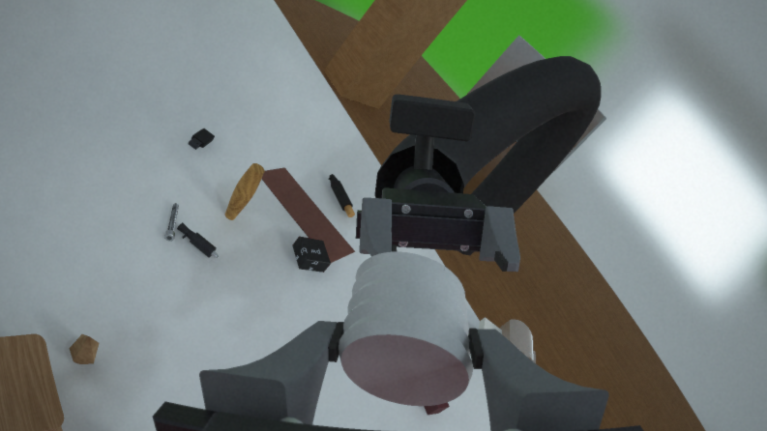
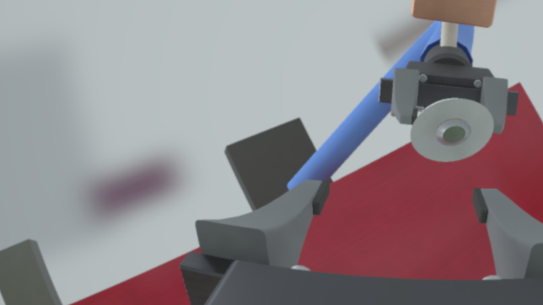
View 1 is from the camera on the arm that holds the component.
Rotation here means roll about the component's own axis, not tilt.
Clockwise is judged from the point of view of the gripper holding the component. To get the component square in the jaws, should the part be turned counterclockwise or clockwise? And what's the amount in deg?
20° counterclockwise
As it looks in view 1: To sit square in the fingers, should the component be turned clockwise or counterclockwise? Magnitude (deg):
20° counterclockwise
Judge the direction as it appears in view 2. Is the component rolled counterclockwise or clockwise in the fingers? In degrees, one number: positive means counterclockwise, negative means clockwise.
20
